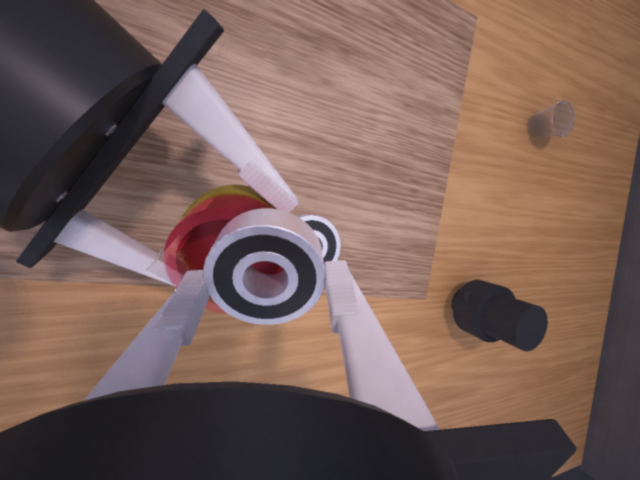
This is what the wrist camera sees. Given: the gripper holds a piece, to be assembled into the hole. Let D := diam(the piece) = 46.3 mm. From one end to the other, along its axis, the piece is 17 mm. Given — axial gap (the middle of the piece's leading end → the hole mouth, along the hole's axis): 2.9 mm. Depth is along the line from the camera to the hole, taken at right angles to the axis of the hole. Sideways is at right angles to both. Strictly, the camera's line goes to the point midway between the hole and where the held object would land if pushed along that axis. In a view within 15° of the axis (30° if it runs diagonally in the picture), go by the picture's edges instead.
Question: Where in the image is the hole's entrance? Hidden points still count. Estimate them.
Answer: x=230, y=266
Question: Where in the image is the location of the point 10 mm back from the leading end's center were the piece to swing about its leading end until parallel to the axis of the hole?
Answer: x=267, y=270
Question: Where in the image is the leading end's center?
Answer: x=269, y=258
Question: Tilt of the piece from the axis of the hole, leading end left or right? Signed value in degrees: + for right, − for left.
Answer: 0
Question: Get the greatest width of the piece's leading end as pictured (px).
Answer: 107
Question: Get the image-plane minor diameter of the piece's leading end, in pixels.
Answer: 90
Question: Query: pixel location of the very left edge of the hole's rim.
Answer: x=176, y=253
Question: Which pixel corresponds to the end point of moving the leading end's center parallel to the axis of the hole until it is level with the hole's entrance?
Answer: x=270, y=254
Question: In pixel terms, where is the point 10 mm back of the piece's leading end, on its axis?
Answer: x=267, y=270
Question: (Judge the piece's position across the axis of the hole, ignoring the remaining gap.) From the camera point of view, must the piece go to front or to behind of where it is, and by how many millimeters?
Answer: To behind, 11.6 mm
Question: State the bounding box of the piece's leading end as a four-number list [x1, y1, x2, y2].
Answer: [215, 208, 322, 299]
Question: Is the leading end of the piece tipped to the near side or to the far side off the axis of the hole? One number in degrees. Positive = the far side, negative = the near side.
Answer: 0
